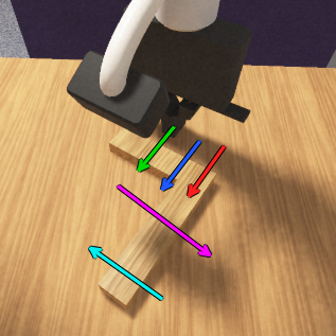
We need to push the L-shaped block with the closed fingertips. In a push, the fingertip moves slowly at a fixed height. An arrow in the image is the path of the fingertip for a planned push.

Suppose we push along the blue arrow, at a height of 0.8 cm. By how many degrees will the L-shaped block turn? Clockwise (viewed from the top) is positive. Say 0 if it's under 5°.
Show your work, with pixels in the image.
The push goes from (199, 141) to (163, 188).
In the image, it goes mostly down.
The center of mass is at (157, 198).
The push's line passes through the center of mass.
Pushing down, through the center of mass, slides it with almost no turn.
Answer: 0
